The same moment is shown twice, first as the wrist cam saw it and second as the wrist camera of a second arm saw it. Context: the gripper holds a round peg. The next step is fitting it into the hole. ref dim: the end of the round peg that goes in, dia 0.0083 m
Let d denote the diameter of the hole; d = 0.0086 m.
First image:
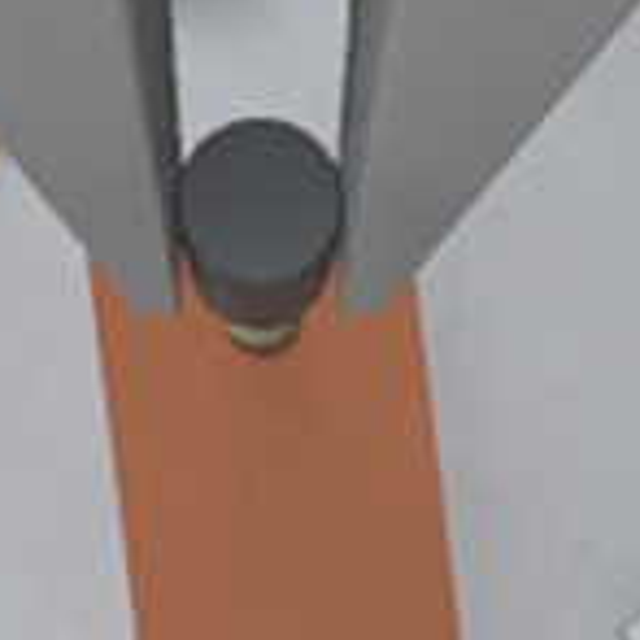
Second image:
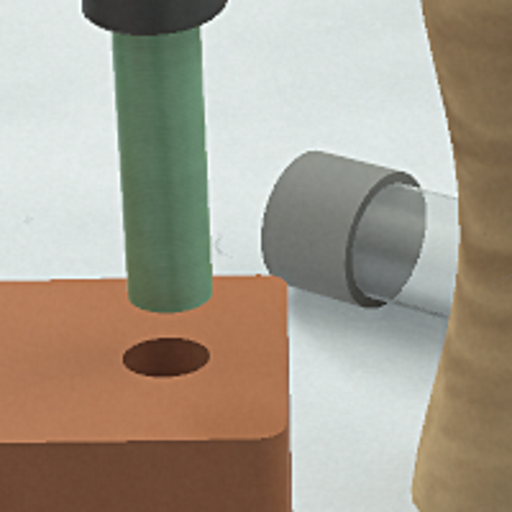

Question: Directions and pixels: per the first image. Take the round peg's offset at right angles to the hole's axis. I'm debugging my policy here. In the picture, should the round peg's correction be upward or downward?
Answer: Downward
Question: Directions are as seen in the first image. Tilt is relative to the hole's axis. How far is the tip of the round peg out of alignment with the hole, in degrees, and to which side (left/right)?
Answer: 2.5 degrees, left
